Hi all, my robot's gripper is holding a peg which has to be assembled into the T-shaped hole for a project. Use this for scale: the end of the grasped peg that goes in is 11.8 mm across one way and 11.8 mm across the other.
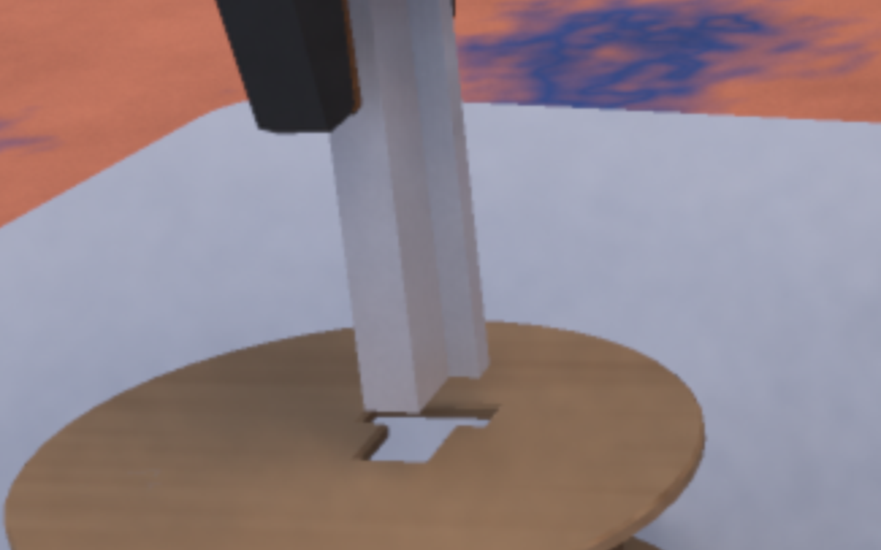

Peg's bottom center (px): (412, 386)
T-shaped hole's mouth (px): (413, 430)
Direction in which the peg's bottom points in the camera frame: [0.11, 0.87, 0.49]
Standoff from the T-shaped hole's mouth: 7.2 mm
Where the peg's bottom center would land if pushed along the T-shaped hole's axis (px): (422, 453)
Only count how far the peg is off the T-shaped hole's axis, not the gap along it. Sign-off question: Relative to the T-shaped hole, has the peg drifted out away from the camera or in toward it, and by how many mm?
In toward the camera, 6.0 mm
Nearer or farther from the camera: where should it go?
farther
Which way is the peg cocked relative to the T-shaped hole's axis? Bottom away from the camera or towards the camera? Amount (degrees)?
1° away
